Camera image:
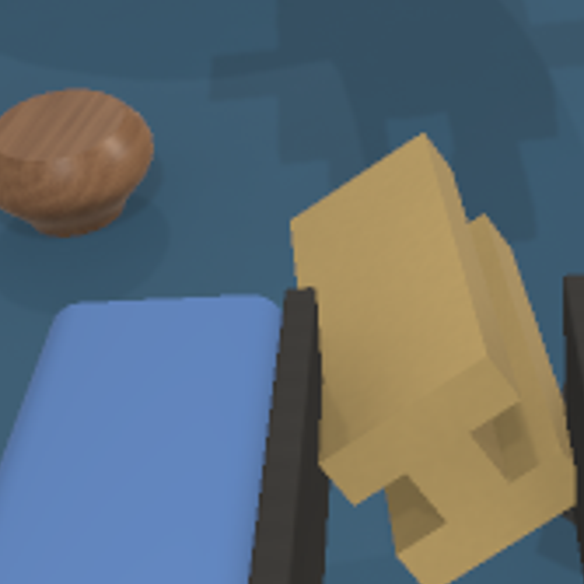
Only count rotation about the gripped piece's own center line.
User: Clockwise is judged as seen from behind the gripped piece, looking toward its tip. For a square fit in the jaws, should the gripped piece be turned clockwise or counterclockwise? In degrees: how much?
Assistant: clockwise, 31.2 degrees

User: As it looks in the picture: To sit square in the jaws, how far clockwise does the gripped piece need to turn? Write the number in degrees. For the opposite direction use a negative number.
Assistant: 31.2

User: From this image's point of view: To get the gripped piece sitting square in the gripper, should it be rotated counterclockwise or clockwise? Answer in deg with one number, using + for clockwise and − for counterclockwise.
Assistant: 31.2
